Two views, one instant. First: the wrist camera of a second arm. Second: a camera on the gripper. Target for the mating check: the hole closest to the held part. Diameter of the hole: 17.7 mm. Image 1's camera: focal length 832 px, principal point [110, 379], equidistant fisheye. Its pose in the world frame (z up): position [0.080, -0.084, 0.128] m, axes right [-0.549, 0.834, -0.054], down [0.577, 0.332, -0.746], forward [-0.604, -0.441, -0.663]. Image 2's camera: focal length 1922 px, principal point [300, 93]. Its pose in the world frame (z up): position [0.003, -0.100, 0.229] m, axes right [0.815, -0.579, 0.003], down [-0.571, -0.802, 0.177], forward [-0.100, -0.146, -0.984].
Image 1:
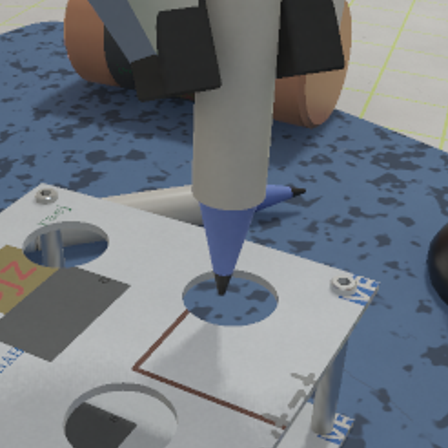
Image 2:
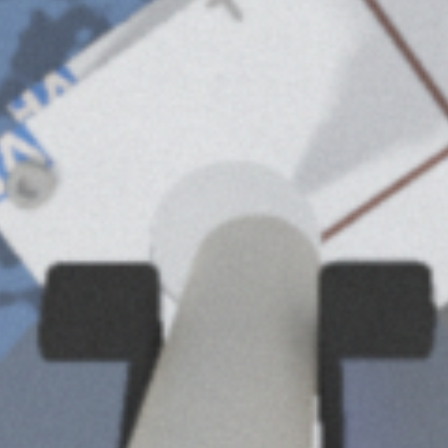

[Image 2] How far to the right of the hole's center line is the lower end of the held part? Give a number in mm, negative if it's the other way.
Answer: 3.4
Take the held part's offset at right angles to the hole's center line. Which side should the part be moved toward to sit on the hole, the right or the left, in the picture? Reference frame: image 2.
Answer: left
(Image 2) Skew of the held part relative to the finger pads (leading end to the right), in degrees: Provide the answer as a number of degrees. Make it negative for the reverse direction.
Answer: 2
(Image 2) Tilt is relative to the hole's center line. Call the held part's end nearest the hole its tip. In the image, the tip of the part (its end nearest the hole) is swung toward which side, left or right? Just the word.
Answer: right
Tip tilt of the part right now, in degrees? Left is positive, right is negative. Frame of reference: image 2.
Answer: -2°
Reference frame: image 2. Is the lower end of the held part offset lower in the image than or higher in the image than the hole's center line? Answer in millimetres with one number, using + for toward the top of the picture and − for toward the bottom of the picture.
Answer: 2.8
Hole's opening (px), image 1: [230, 296]
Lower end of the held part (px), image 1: [221, 293]
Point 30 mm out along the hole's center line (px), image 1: [235, 147]
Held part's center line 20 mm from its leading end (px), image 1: [228, 193]
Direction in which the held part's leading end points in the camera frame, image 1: [0.02, 0.75, 0.66]
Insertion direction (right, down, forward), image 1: [0.05, 0.75, 0.66]
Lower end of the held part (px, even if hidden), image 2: [267, 225]
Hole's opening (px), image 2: [234, 244]
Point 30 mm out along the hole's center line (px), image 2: [224, 331]
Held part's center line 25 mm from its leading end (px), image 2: [254, 293]
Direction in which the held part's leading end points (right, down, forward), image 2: [0.03, -0.17, 0.99]
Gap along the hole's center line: 3.5 mm
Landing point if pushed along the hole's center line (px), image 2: [268, 217]
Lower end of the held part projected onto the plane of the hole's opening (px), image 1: [220, 309]
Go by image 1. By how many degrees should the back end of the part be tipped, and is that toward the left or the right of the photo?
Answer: 2°, toward the left.
